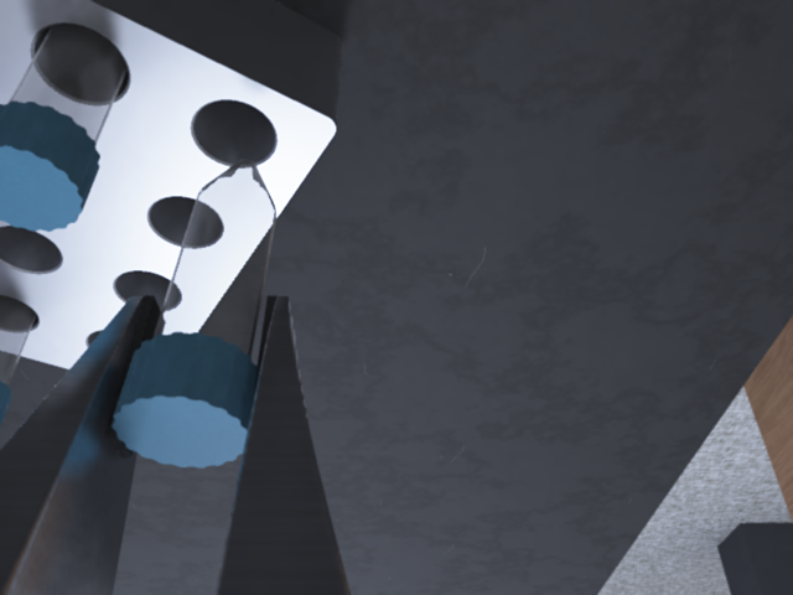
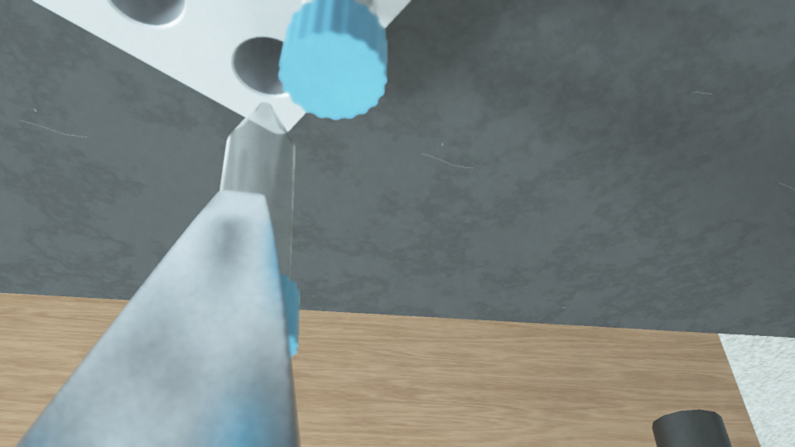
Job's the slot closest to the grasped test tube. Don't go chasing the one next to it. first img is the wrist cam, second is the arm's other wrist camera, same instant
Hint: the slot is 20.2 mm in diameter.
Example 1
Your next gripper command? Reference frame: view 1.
Tilt the grasped test tube's tail end 4° to the far side, pivoting on its tip. Move the grasped test tube 4.4 mm left and 1.8 mm to the far side. Then push it straight in.
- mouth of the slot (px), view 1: [234, 135]
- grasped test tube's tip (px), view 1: [247, 166]
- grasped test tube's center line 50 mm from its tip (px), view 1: [208, 326]
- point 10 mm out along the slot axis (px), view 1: [228, 162]
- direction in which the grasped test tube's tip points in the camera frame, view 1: [0.00, -0.73, 0.68]
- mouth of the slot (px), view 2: [269, 68]
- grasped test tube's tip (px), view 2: [264, 108]
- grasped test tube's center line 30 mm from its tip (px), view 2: [257, 188]
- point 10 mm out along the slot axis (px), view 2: [264, 90]
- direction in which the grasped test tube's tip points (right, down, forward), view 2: [-0.08, -0.79, 0.61]
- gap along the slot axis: 11.7 mm
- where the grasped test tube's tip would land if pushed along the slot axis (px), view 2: [270, 81]
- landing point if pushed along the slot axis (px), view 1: [253, 134]
